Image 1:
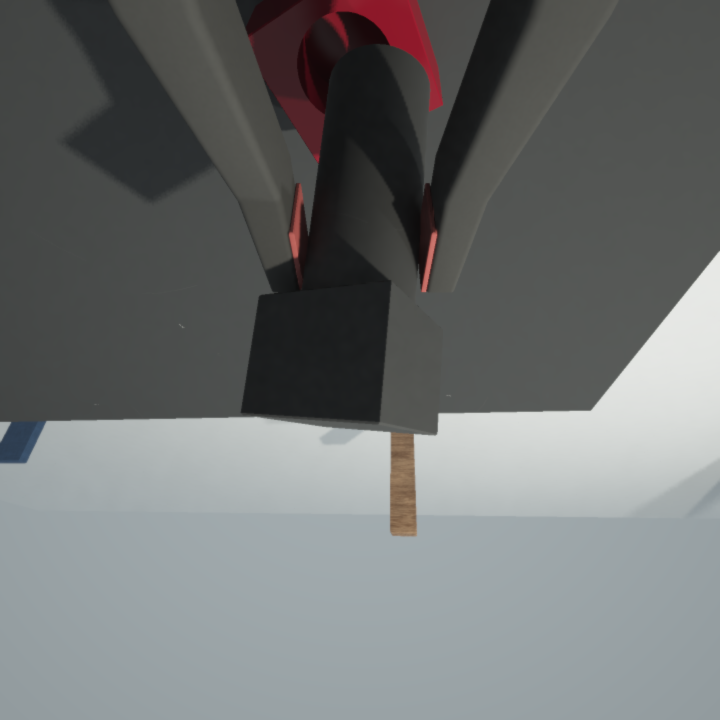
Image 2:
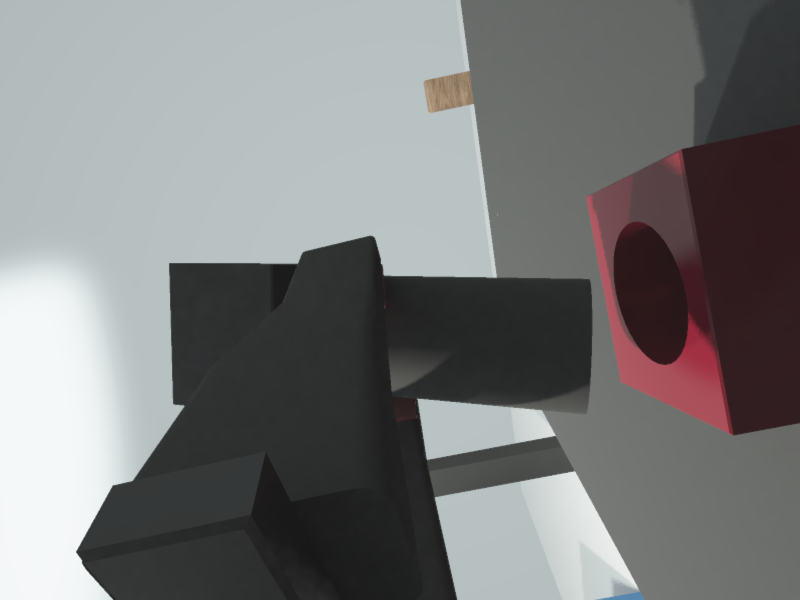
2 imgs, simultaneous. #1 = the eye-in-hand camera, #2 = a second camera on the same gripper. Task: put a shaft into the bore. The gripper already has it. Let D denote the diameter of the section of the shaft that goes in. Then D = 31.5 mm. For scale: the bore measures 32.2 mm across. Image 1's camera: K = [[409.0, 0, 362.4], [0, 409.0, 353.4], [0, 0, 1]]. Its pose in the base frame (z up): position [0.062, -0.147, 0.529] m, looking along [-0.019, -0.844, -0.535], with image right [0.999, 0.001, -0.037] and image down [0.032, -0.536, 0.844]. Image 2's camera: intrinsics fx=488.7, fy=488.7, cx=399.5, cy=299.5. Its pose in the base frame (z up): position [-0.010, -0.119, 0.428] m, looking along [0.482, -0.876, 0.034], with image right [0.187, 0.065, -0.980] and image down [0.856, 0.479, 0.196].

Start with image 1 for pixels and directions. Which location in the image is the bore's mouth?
(345, 71)

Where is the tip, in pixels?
(379, 92)

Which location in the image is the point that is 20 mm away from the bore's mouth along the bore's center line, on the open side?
(342, 102)

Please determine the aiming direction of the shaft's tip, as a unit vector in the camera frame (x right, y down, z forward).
[0.09, -0.97, 0.21]

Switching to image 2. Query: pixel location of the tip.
(586, 346)

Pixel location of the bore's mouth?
(645, 293)

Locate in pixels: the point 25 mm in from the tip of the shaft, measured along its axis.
(479, 340)

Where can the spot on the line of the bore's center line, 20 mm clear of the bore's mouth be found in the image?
(556, 310)

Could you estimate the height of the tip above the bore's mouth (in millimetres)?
13.2

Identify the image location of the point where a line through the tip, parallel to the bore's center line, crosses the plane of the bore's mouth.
(643, 335)

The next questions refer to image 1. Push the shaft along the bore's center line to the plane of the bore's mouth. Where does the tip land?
(380, 72)

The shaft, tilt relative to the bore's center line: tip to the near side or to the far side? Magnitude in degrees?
20.2° to the near side

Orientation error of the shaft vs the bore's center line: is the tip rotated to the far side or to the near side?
Near side

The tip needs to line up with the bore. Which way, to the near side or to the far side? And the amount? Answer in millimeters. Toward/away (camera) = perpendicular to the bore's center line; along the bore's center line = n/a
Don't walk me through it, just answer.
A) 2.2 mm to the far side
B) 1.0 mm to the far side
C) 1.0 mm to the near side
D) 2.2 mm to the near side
B

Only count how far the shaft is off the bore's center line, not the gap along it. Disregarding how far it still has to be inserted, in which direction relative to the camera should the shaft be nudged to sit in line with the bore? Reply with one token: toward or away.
away

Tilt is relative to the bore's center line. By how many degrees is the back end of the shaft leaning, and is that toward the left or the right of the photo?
1.7°, toward the left.

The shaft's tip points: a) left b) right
b

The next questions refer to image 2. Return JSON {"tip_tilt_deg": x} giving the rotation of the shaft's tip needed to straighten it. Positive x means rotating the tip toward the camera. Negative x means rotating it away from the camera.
{"tip_tilt_deg": -14.4}
